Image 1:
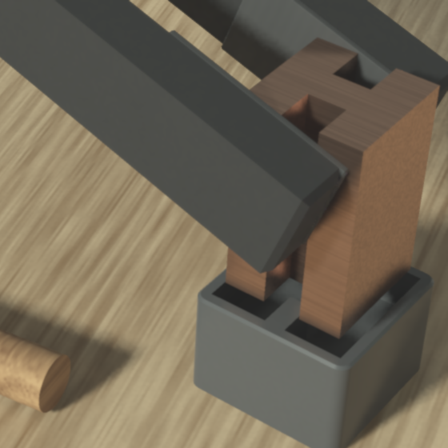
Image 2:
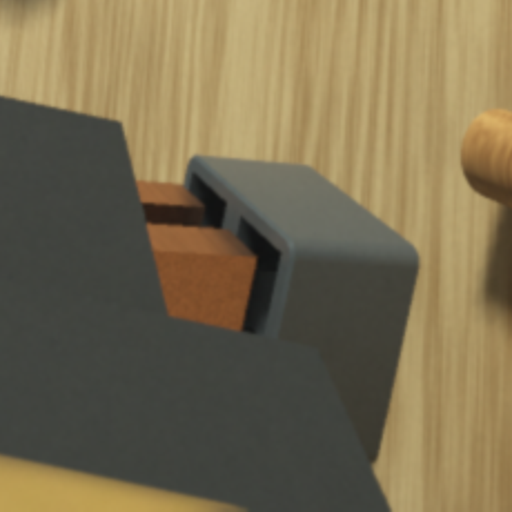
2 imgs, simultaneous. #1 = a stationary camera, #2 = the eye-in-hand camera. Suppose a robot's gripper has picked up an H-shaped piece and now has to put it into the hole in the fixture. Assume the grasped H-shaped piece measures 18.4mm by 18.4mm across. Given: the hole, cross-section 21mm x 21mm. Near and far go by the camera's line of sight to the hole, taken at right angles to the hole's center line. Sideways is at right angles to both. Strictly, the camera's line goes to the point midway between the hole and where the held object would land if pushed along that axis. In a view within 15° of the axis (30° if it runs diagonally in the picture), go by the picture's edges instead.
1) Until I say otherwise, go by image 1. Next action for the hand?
It's lined up and straight, so push it straight in.
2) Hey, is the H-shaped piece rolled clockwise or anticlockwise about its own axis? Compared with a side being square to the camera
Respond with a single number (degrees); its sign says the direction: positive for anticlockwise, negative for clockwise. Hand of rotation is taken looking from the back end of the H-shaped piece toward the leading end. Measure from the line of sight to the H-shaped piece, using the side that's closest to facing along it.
-29
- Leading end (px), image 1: (318, 275)
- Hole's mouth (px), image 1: (316, 286)
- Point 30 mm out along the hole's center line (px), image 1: (335, 107)
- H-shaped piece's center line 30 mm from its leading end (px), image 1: (338, 95)
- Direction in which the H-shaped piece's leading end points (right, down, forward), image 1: [0.00, 0.78, 0.63]
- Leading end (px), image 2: (199, 296)
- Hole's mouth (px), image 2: (214, 297)
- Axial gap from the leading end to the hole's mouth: 1.9 mm
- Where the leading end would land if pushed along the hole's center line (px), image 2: (214, 297)
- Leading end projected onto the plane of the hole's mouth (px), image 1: (317, 286)
